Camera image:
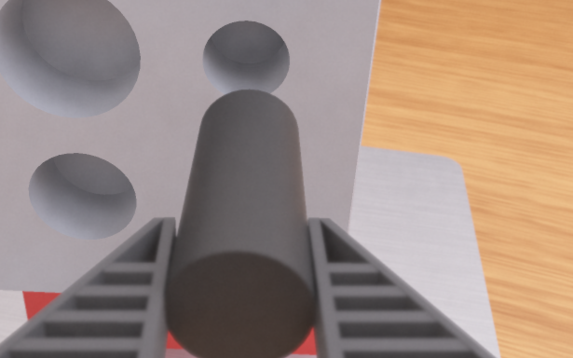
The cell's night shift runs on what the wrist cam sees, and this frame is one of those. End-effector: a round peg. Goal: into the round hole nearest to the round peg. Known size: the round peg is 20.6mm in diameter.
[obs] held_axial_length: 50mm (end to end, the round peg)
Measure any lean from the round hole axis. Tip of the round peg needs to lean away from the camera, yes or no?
No
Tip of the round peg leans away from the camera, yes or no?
Yes
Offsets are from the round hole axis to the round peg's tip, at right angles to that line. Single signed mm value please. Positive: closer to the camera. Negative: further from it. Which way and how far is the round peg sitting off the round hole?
-0.8
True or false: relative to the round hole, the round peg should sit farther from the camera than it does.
False
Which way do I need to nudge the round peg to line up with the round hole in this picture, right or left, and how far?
Left, 1.7 mm
